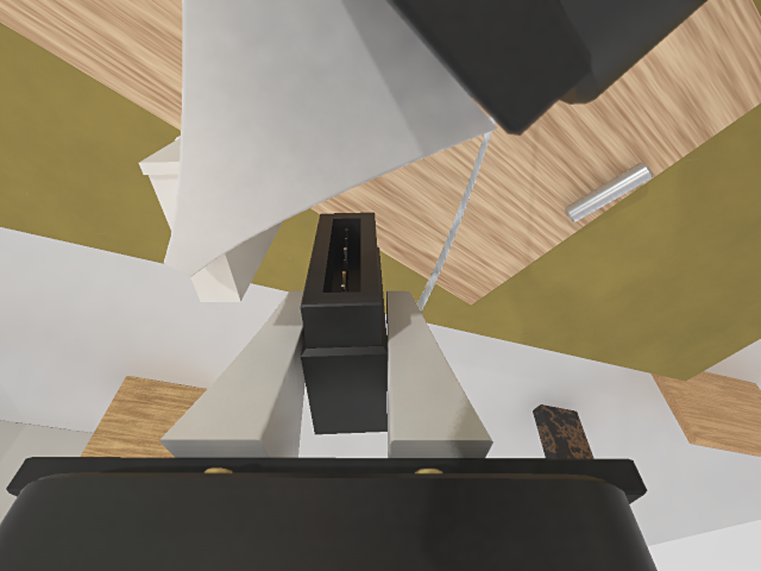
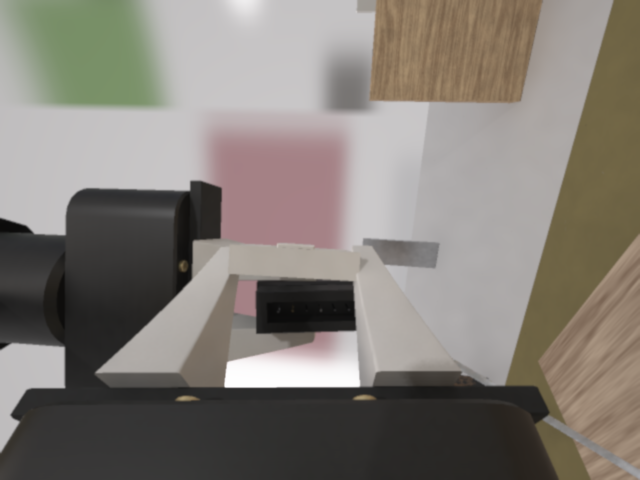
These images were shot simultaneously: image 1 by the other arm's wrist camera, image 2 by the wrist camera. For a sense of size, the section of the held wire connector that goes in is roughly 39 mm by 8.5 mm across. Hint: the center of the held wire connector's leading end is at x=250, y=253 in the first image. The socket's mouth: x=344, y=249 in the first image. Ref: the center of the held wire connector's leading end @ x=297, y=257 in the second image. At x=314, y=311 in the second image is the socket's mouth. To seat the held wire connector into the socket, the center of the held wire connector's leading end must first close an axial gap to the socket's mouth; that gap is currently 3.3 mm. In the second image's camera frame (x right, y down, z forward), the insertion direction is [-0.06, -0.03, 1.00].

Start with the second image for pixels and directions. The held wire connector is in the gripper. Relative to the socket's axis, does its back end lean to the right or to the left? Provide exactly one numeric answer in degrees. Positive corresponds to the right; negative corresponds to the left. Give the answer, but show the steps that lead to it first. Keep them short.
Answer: Leading end at x=297, y=257
20 mm back along its center line: x=295, y=260
If it were straight, that would be at x=296, y=262
The difference has a component of 1.1 px to the left
At about 2.95 px/mm, that's 1.1 / 2.95 = 0.4 mm
Its back end leans asin(0.4 / 20) = 1° that way, so its leading end points to the right
Answer: -1
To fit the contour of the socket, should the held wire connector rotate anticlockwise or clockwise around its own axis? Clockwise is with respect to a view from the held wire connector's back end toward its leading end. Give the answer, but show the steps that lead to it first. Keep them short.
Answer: Across its leading end, its midline runs from x=248, y=254 to x=345, y=260
Matched to the socket, that would run from x=248, y=258 to x=345, y=256
So it's rolled about 4° clockwise
Answer: Anticlockwise
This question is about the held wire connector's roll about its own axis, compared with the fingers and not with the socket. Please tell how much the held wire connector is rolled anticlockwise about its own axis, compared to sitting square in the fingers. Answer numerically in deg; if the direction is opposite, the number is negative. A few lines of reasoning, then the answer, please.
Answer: Across its leading end, its midline runs from x=248, y=254 to x=345, y=260
Square in the fingers, that would run from x=248, y=257 to x=345, y=256
So it's rolled about 4° clockwise
Answer: -4
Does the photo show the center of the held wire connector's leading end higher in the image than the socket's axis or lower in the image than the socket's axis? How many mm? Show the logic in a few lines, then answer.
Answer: Leading end at x=297, y=257, socket at x=314, y=311
Gap along the axis ≈ 3.3 mm
Pushed straight in, it lands at x=297, y=256
Its miss has a component of 55.1 px toward the top of the picture
Scale that way ≈ 2.39 px/mm
Offset = 55.1 / 2.39 = 23.1 mm
Answer: 23.1 mm higher
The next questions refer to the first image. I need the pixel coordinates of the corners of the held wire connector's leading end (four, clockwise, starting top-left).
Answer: x=256, y=218, x=285, y=218, x=241, y=302, x=201, y=303
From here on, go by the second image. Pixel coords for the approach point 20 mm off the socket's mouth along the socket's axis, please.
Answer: x=316, y=326
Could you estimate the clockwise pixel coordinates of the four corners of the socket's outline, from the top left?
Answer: x=266, y=302, x=360, y=300, x=360, y=320, x=266, y=323
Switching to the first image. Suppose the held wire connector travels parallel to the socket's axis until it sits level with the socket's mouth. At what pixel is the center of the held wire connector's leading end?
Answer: x=253, y=265
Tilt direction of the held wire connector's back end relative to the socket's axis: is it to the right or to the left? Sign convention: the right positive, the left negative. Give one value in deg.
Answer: -2
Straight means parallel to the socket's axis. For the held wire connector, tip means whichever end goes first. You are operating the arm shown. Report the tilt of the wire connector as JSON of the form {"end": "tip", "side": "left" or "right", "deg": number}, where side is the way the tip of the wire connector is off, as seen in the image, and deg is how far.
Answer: {"end": "tip", "side": "right", "deg": 2}
